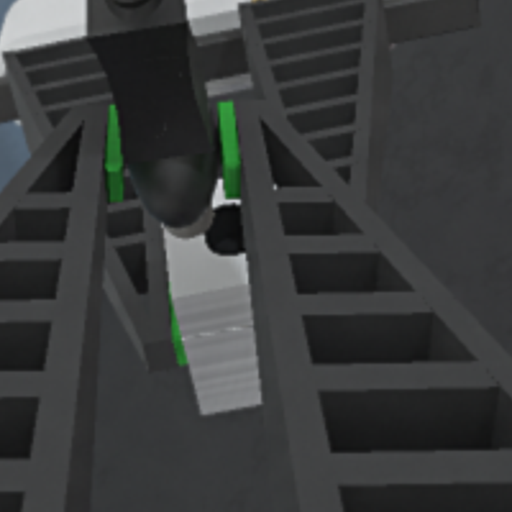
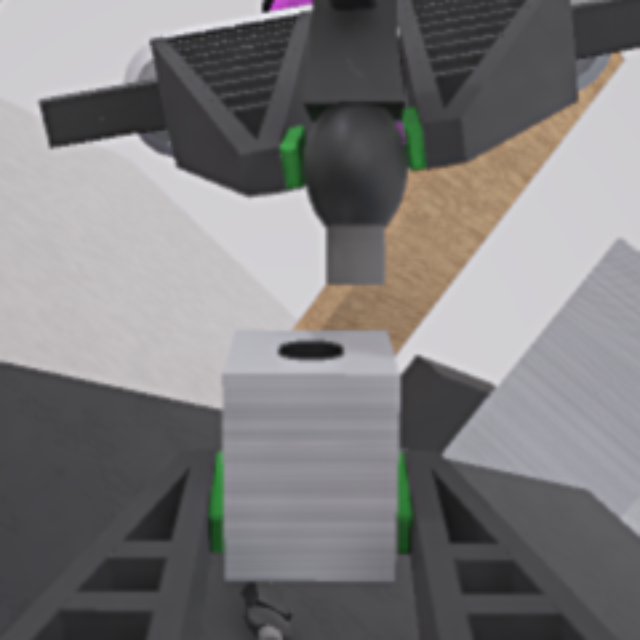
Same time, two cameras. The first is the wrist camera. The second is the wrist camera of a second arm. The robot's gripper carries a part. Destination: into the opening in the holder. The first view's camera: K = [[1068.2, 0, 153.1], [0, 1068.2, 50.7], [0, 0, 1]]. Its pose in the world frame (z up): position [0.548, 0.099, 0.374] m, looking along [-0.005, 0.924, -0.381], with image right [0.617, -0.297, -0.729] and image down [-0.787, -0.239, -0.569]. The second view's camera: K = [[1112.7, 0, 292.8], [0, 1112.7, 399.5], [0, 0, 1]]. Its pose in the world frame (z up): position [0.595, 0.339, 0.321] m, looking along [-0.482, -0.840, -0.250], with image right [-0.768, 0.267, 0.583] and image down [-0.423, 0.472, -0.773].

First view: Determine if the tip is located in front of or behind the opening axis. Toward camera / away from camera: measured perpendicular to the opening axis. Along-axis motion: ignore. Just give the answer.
in front
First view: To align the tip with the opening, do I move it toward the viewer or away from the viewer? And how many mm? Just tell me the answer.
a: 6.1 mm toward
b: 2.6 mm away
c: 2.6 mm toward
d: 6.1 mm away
b
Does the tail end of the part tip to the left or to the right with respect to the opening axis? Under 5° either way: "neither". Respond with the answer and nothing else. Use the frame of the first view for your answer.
neither
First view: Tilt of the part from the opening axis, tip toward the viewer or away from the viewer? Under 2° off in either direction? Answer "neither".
away
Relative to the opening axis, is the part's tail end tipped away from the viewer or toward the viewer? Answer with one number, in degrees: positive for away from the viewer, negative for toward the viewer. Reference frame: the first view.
-9
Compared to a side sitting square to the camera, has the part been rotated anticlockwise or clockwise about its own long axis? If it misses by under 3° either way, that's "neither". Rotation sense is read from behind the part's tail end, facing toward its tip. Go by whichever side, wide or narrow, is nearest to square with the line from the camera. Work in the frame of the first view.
clockwise
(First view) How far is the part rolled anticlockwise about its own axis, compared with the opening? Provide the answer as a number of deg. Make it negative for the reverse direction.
-4
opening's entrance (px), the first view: (230, 228)
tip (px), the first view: (187, 210)
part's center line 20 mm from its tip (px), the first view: (163, 105)
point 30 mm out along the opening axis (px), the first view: (193, 51)
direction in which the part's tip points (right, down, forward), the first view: [0.17, 0.74, 0.65]
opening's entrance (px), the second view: (311, 350)
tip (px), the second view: (355, 284)
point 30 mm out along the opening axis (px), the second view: (312, 78)
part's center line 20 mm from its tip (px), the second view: (355, 107)
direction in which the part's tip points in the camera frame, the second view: [0.01, 0.99, 0.11]
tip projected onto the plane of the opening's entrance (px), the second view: (354, 345)
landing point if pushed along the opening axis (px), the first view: (196, 249)
